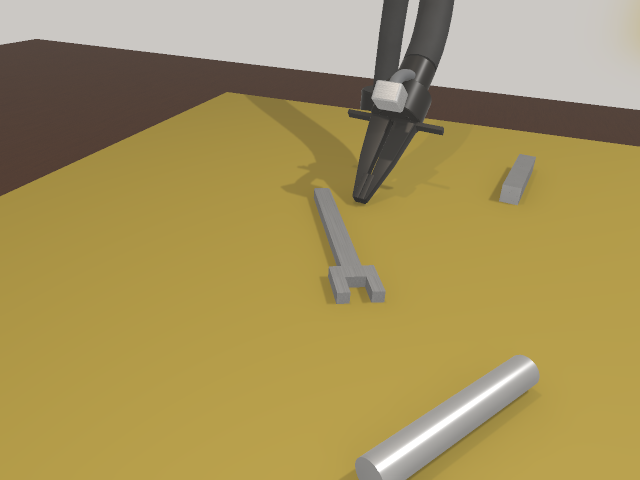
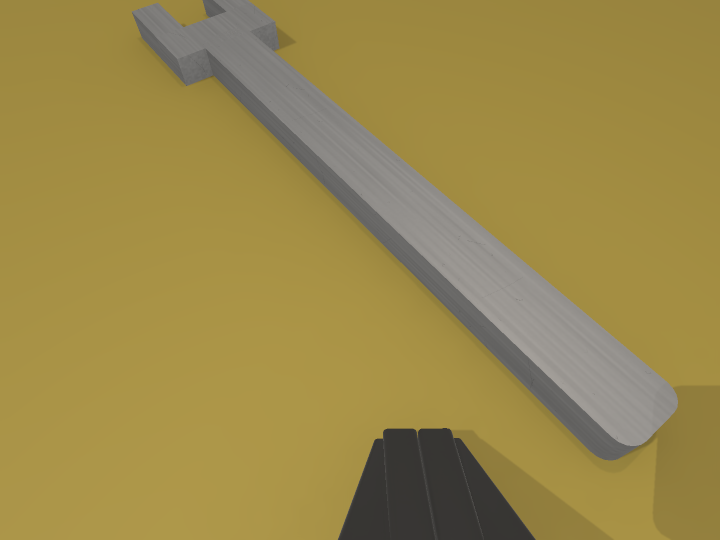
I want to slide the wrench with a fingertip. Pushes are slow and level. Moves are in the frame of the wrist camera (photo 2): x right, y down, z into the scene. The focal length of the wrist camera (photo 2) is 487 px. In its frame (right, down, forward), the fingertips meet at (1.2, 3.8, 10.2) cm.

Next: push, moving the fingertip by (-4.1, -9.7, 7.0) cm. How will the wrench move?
It slides along with almost no turn.

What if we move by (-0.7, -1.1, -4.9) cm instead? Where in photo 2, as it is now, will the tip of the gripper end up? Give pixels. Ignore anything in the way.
(400, 525)

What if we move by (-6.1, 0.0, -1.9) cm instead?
(67, 497)

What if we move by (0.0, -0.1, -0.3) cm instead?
(419, 456)
